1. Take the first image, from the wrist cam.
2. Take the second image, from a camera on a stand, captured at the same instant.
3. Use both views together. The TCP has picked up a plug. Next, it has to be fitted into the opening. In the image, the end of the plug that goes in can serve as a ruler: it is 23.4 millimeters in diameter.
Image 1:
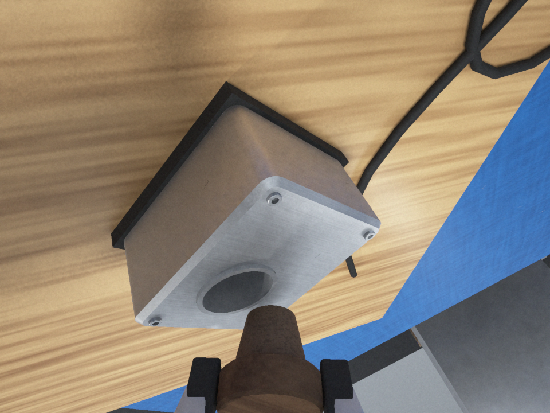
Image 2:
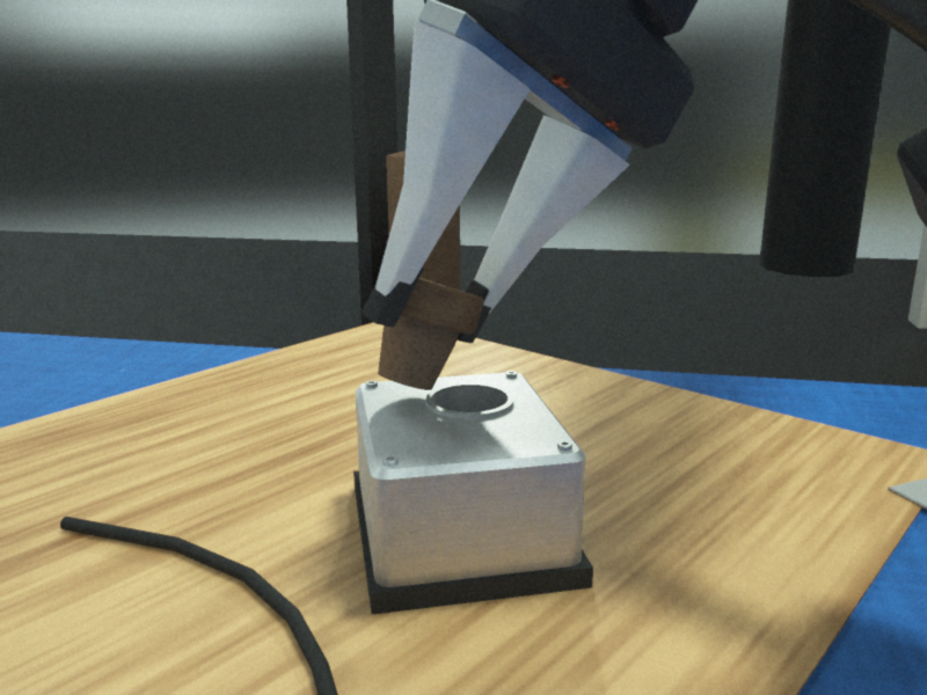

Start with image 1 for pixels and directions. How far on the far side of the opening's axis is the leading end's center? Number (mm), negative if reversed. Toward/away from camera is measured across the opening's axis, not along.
19.0
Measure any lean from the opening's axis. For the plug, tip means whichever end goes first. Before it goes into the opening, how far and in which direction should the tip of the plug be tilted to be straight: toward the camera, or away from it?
10° toward the camera
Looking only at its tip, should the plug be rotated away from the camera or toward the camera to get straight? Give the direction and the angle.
Toward the camera, 10°
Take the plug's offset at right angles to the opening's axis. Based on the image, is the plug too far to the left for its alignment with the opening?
No
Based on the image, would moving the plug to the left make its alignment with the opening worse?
No
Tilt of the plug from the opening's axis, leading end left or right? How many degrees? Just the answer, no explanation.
right, 20°
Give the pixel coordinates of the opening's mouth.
[238, 293]
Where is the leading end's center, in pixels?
[271, 318]
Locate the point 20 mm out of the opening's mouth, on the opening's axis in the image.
[258, 350]
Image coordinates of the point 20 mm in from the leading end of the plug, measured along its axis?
[270, 373]
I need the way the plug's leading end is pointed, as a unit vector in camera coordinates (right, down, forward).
[0.01, -0.68, 0.73]
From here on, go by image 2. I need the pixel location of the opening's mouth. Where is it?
[469, 397]
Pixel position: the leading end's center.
[405, 381]
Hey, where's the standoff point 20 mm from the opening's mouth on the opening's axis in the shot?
[469, 336]
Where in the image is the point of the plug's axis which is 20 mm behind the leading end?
[423, 320]
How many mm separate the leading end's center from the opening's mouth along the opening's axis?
4.5 mm
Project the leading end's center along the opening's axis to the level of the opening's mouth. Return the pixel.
[405, 394]
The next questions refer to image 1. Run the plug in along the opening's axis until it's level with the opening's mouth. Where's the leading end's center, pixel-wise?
[267, 307]
